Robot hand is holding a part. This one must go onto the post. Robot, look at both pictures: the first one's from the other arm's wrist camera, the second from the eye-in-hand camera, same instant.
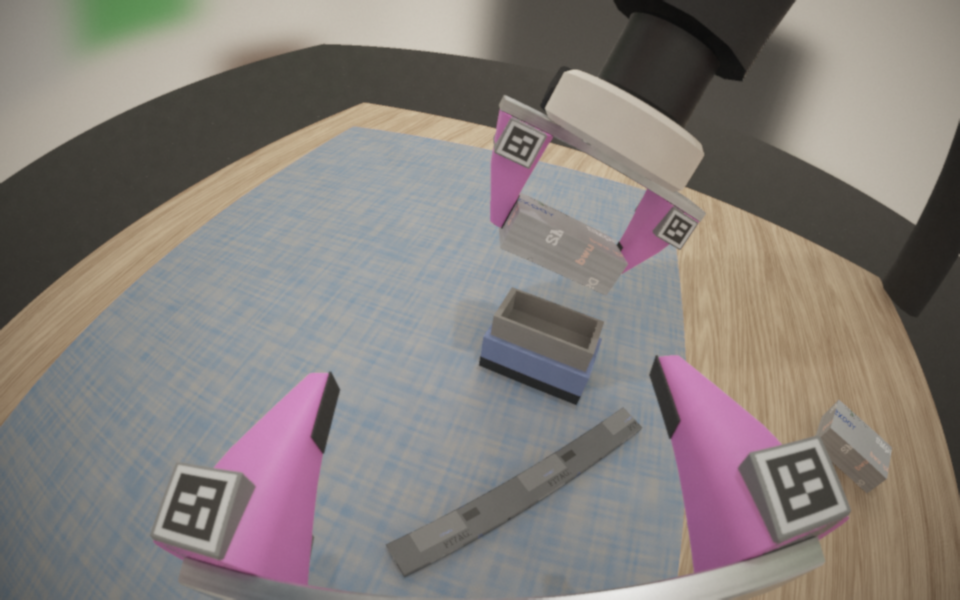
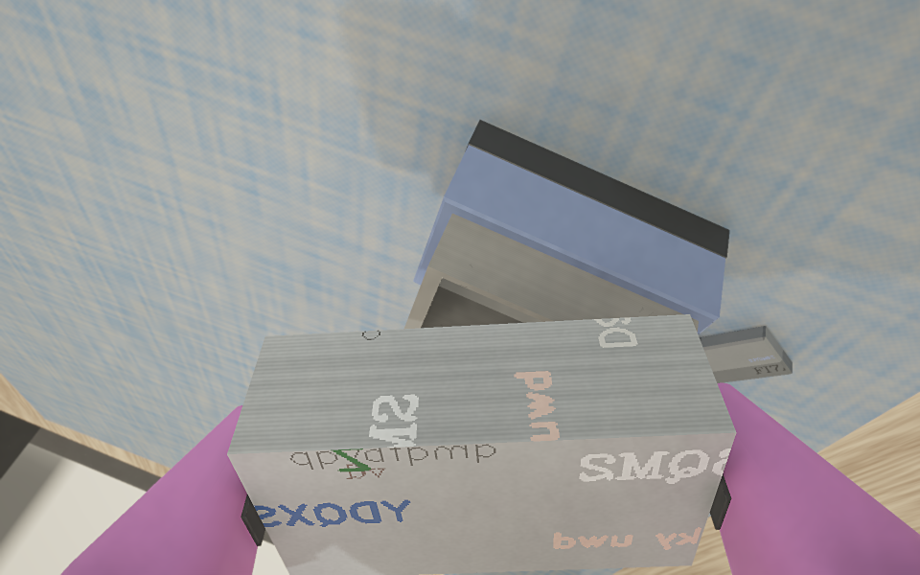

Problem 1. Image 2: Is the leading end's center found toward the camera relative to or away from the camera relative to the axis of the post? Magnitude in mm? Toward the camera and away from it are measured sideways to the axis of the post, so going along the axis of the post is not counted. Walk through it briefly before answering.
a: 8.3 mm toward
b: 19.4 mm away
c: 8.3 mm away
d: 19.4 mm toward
Image 2: leading end at (480, 397), post at (536, 353)
Image 1: leading end at (551, 258), post at (550, 318)
Let g be the gap along the axis, d the offset away from image 2's camera, and s the offset to the right in image 2
s ≈ -7.1 mm
In image 2 it looks 9.1 mm out along the axis: 0.85 g + 0.53 d + 0.02 s = 9.1
In image 1 it looks 29.7 mm out along the axis: 0.73 g - 0.68 d + 0.04 s = 29.7
Solving: g = 23.0 mm, d = -19.4 mm
Answer: d
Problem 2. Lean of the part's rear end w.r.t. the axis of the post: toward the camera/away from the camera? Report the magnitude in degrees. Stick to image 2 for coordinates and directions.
Toward, 14°
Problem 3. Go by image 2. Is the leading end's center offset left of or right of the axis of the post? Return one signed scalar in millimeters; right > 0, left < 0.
-7.1
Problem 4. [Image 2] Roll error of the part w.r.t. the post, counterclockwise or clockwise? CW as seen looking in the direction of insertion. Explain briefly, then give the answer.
Across its leading end, its midline runs from (292, 406) to (673, 388)
Matched to the post, that would run from (288, 358) to (651, 432)
So it's rolled about 21° counterclockwise
Answer: Counterclockwise
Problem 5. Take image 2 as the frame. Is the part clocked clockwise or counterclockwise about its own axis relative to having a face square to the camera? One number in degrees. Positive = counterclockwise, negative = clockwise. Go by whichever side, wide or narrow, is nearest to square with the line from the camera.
2
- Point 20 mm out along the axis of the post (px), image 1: (559, 289)
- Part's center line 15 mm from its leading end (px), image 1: (565, 234)
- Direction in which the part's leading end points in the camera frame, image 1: [-0.42, 0.76, 0.49]
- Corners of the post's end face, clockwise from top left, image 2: (427, 266), (691, 380), (627, 427), (403, 330)
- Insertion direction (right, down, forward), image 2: [0.31, -0.76, 0.57]
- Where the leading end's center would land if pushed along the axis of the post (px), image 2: (518, 286)
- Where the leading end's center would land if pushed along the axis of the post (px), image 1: (542, 291)
